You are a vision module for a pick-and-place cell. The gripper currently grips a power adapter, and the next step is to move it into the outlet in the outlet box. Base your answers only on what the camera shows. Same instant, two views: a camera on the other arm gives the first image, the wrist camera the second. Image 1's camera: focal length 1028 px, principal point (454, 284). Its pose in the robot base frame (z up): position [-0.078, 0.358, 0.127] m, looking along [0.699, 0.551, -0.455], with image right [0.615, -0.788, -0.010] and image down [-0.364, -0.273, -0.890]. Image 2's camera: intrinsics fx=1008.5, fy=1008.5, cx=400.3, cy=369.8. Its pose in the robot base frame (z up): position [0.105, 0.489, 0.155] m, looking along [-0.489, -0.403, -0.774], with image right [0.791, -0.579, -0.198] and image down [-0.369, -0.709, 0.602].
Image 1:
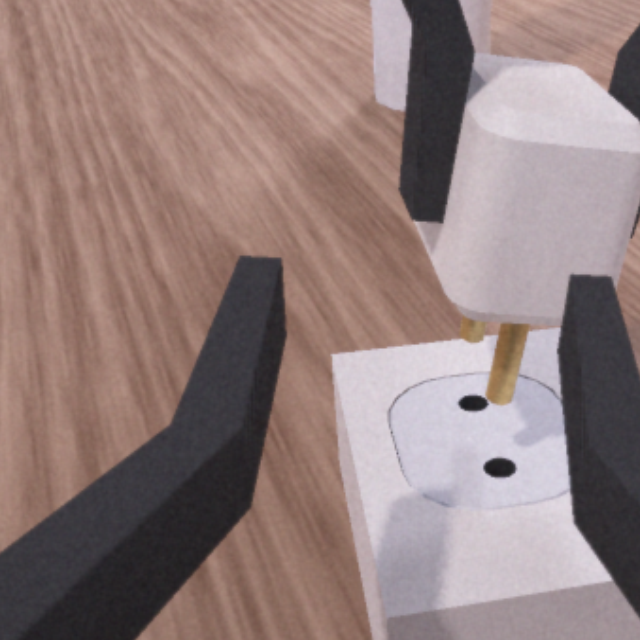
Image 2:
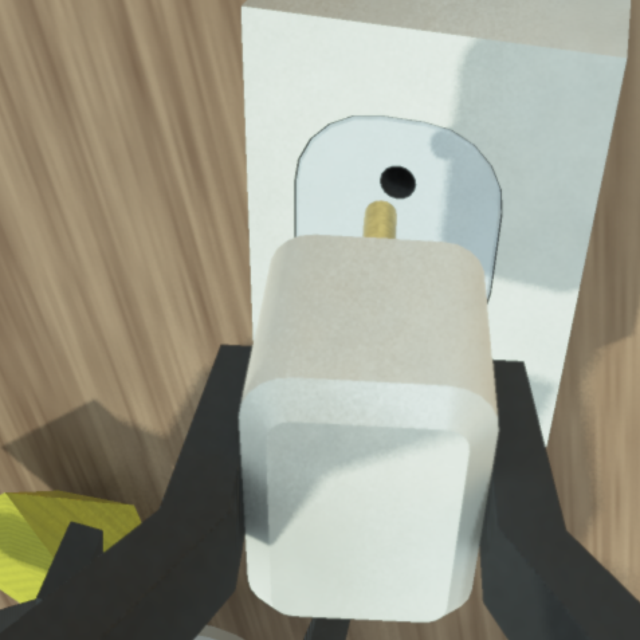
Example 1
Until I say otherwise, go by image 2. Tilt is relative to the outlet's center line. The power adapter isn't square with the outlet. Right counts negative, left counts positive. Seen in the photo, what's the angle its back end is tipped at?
-10.6°

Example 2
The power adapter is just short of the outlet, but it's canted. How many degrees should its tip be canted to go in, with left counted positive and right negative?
-10.6°

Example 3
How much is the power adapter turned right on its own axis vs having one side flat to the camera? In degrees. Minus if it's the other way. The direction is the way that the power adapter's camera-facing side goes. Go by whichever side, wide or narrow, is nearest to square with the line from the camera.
0.0

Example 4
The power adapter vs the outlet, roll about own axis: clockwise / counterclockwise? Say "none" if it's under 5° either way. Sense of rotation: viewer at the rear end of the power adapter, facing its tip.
none

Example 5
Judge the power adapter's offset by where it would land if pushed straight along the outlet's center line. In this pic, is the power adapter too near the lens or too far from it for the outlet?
Too near

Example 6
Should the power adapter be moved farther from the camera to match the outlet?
Yes
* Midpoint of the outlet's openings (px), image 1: (486, 433)
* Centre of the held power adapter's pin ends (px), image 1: (483, 367)
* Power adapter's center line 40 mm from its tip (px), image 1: (534, 137)
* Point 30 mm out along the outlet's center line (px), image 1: (486, 274)
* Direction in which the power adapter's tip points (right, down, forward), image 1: [-0.18, 0.89, 0.43]
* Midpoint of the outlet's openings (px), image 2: (394, 239)
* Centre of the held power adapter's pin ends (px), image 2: (377, 271)
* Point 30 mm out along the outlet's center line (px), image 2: (346, 357)
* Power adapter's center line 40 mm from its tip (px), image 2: (366, 476)
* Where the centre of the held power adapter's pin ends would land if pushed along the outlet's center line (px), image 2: (394, 229)
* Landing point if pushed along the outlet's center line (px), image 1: (483, 428)

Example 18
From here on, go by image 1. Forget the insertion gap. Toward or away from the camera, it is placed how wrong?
Too far away from the camera

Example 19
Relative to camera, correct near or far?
Near

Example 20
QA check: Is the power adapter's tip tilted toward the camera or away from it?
The tip is tilted 1.7° toward the camera.

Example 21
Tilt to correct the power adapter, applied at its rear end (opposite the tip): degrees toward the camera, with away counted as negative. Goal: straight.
1.7°
